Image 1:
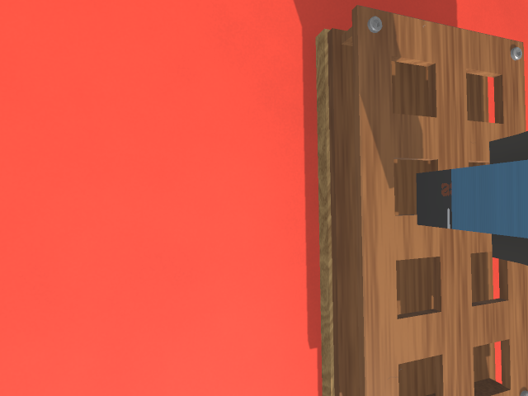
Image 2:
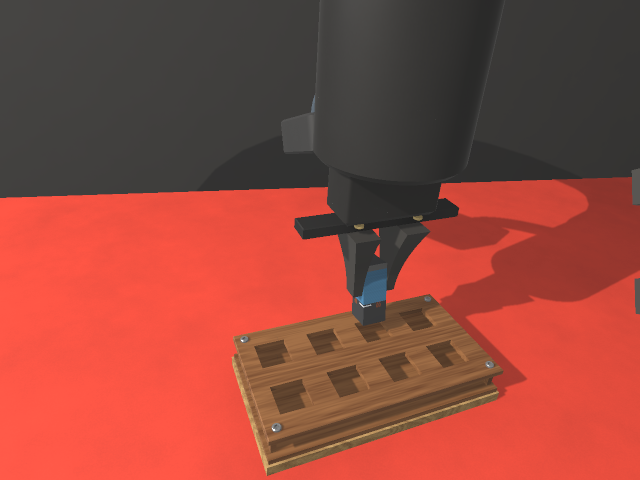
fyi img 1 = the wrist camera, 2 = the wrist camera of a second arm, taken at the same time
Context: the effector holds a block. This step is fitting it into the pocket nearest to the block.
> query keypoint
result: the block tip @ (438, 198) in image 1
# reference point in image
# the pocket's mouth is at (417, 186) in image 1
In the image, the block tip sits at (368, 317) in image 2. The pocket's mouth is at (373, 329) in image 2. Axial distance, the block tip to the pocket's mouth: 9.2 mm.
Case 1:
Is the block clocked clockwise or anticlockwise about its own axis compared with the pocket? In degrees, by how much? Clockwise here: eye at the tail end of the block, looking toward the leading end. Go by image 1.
0.0°
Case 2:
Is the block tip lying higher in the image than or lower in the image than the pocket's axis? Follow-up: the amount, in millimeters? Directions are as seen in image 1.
4 mm lower
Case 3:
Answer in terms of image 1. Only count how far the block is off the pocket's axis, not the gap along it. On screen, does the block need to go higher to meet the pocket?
Yes
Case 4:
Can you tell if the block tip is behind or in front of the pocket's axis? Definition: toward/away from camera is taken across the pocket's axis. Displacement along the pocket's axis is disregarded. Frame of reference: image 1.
in front
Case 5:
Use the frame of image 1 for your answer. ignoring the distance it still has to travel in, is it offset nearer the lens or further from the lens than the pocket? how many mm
nearer the lens, 1 mm
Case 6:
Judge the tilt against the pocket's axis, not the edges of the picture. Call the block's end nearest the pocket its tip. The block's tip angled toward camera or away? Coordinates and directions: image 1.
away
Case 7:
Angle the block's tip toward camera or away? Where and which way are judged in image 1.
toward
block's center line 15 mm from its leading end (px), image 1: (481, 198)
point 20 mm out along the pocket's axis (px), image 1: (476, 182)
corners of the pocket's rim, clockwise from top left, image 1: (393, 157), (437, 159), (439, 214), (395, 215)
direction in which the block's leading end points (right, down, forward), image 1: [-0.17, 0.00, 0.98]
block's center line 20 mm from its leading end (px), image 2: (369, 287)
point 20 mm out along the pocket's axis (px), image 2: (377, 303)
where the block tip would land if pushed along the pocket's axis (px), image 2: (366, 329)
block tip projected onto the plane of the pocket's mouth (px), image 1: (414, 199)
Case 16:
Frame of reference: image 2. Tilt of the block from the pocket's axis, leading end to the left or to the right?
right
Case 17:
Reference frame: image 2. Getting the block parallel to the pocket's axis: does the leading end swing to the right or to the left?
left
